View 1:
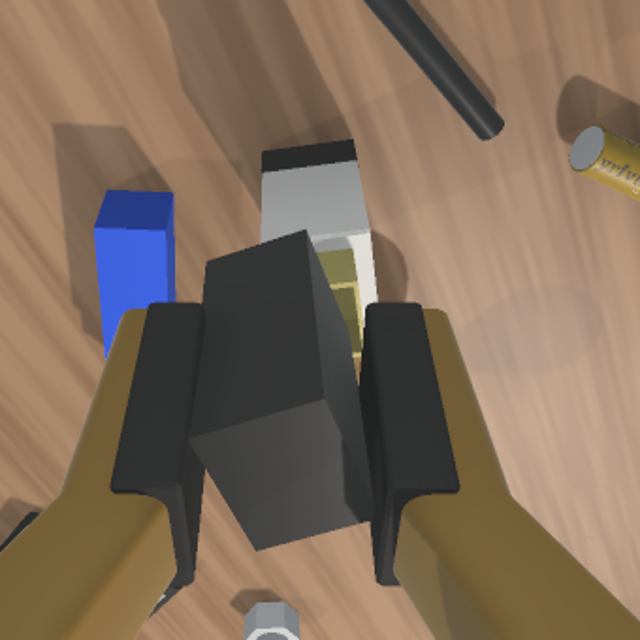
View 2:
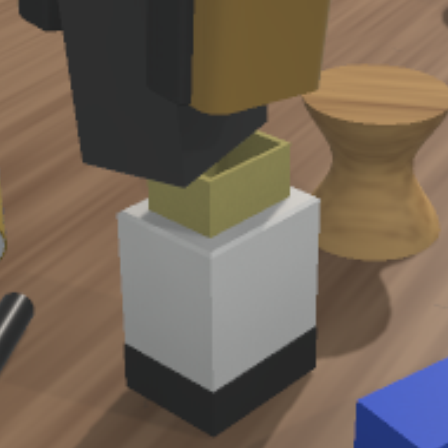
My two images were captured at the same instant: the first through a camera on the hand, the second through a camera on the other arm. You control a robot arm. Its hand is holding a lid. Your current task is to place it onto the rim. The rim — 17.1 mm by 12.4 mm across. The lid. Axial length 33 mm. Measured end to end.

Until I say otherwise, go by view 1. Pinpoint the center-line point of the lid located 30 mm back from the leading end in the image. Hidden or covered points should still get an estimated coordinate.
[286, 456]

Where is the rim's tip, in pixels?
[326, 324]

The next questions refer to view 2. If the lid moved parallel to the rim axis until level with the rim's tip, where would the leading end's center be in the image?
[179, 195]

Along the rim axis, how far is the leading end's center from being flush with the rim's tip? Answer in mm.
7.7 mm

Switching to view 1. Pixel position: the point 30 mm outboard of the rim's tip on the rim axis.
[340, 479]

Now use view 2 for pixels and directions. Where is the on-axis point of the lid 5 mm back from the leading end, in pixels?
[174, 108]

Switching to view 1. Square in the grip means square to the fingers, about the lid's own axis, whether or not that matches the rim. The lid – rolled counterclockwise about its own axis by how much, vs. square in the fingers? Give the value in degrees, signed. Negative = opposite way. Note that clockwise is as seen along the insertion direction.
+20

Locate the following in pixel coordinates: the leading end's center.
[279, 296]

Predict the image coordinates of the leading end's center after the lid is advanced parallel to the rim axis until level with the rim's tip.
[279, 264]

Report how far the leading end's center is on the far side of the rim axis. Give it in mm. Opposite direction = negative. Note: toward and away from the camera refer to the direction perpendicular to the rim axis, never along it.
-13.4

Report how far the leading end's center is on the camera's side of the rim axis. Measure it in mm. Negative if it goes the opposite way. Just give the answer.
+13.4

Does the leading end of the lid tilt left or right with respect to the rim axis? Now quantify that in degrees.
left, 1 degree

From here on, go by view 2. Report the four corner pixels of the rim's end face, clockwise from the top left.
[146, 155], [228, 119], [290, 143], [209, 182]

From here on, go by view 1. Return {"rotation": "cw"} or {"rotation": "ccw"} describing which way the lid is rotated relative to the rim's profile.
{"rotation": "ccw"}

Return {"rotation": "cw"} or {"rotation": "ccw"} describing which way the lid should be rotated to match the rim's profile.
{"rotation": "cw"}

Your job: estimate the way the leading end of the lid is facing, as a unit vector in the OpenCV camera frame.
[-0.03, -0.46, 0.88]

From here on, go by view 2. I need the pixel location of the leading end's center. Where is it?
[178, 143]

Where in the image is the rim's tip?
[219, 149]

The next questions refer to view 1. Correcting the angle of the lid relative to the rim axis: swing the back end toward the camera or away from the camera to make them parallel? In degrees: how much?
away, 4 degrees

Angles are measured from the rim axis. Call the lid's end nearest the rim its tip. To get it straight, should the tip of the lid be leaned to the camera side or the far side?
Lean it 4° to the camera side.

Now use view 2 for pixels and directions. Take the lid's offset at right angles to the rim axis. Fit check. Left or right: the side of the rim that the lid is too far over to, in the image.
Left
